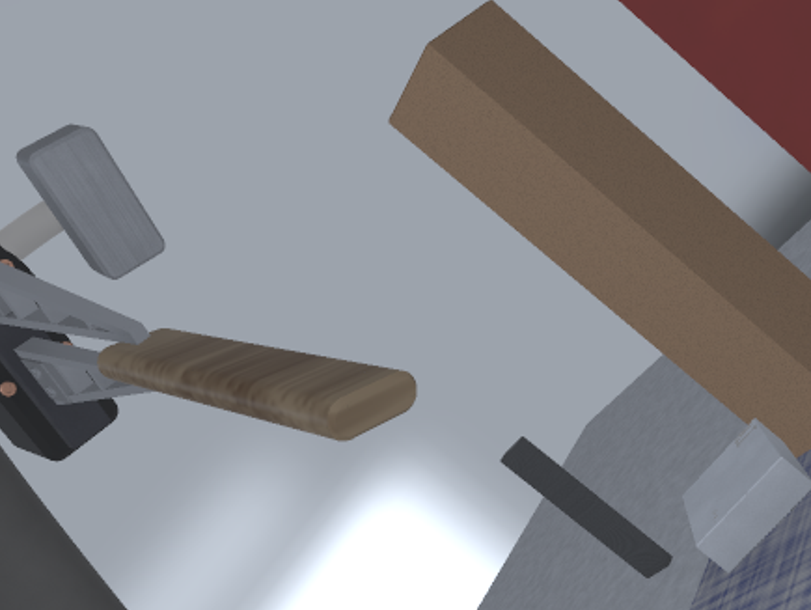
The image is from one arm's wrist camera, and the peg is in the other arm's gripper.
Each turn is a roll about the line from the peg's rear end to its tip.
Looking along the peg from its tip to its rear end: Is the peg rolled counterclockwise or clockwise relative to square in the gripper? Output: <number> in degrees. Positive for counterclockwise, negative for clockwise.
-16
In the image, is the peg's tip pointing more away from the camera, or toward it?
Toward
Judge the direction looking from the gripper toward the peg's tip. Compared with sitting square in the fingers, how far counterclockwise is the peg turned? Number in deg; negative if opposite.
16
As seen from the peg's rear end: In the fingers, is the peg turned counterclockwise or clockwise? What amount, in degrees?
16 degrees counterclockwise
